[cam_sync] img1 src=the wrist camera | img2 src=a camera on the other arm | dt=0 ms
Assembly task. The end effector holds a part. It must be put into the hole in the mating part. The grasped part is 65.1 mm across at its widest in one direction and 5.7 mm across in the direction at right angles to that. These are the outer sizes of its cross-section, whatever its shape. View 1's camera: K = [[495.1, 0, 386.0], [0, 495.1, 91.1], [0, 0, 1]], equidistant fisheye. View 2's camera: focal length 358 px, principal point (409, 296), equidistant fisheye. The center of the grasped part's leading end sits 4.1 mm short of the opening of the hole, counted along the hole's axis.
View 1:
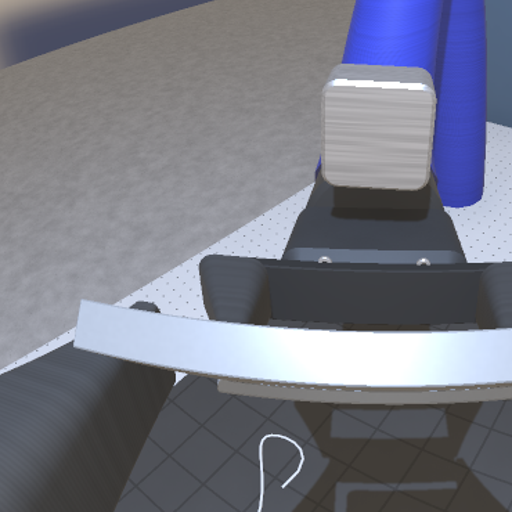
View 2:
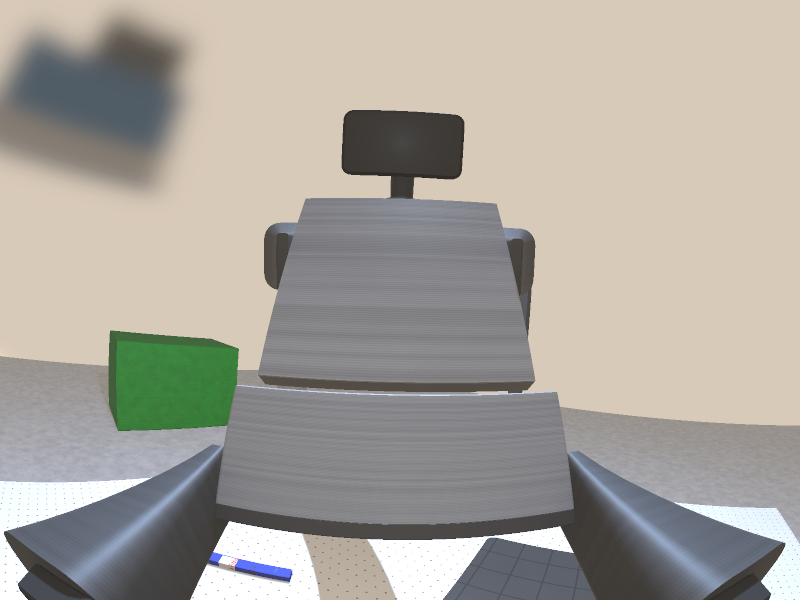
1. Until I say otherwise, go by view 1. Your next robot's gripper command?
It's lined up and straight, so slide it straight in.
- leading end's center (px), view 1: (372, 378)
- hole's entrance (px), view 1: (372, 377)
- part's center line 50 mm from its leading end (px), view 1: (372, 366)
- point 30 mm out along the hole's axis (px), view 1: (372, 372)
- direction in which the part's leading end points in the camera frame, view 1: [-0.03, 0.57, 0.82]
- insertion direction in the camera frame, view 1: [-0.03, 0.57, 0.82]
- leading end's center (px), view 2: (396, 387)
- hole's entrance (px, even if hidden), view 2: (396, 403)
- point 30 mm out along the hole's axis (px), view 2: (398, 295)
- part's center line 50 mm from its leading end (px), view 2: (400, 233)
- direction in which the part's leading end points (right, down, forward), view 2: [0.00, 0.80, -0.59]
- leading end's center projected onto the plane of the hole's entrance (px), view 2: (396, 404)
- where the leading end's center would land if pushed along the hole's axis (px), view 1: (372, 379)
